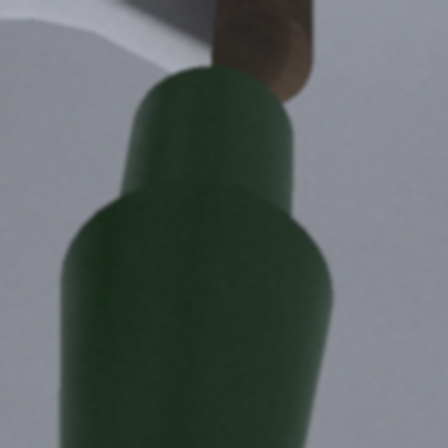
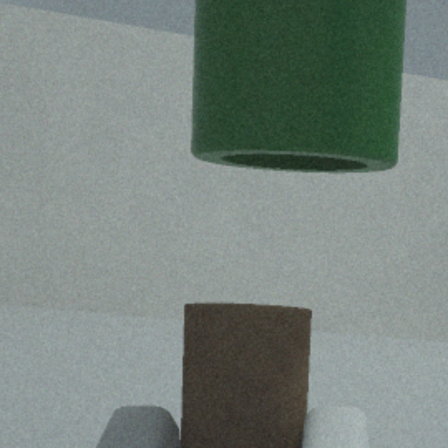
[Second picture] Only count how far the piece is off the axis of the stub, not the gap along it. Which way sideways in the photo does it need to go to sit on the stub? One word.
left
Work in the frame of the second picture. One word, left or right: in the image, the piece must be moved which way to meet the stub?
left
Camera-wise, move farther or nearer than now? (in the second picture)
Farther
